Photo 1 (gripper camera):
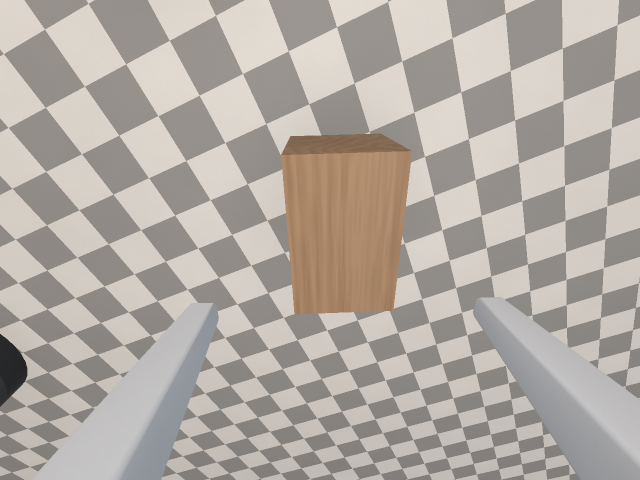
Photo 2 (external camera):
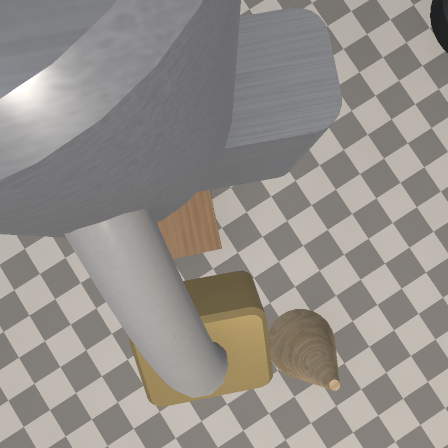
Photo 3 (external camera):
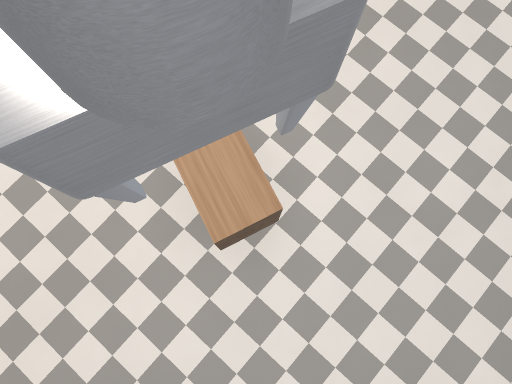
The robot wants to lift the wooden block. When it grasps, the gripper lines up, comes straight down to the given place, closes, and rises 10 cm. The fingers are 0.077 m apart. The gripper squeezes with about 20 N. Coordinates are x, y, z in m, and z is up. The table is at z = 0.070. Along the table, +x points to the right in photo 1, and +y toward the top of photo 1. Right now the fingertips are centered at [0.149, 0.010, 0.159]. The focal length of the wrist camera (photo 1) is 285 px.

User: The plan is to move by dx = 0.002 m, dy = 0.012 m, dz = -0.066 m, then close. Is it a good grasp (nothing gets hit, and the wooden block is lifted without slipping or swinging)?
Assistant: Yes
